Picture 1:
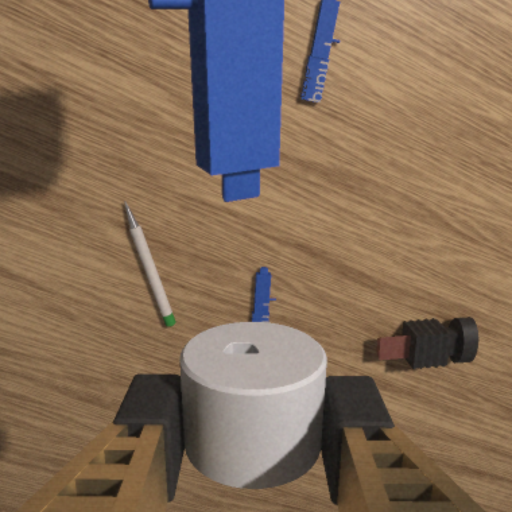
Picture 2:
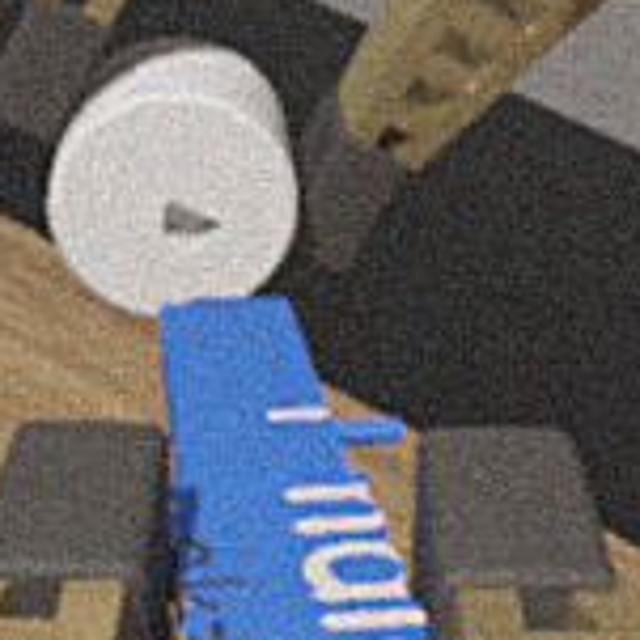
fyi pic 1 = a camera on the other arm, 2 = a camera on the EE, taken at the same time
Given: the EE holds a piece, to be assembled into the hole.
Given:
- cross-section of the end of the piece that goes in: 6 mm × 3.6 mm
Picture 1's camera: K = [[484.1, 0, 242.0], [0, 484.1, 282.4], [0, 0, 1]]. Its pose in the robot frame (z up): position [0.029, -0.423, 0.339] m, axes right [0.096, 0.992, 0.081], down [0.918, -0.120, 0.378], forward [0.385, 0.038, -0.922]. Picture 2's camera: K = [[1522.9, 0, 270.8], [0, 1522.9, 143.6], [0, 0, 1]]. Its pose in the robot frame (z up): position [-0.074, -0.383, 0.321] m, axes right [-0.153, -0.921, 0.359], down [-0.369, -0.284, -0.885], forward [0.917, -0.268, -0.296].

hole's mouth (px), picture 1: [241, 348]
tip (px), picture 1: [237, 196]
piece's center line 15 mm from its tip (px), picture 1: [236, 92]
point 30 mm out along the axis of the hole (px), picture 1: [240, 185]
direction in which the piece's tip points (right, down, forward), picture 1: [0.01, 0.87, 0.49]
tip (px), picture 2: [218, 314]
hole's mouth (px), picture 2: [187, 228]
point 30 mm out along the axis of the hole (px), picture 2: [187, 368]
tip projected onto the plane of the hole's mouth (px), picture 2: [213, 185]
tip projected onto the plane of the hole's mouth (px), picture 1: [238, 363]

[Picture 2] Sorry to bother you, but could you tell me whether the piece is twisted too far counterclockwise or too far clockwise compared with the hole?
Counterclockwise

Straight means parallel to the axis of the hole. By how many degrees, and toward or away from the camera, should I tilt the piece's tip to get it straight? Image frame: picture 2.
8 degrees, toward the camera.

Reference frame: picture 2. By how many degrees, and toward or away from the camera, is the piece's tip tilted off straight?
8 degrees, away from the camera.

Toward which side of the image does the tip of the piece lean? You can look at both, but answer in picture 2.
Left

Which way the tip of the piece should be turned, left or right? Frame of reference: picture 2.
It should be turned to the right.

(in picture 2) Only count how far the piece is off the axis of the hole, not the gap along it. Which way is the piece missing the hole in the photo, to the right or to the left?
It's missing it to the right.

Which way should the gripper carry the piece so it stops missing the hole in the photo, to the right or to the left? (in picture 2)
It should carry it to the left.

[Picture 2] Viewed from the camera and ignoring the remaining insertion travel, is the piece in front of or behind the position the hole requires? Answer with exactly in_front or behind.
in_front

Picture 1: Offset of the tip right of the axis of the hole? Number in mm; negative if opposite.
-0.5

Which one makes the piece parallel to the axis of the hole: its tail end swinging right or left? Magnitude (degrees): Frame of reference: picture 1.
0 degrees

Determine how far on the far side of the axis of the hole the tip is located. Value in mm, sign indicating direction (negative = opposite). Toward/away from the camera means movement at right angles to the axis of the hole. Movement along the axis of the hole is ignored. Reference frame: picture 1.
-5.7
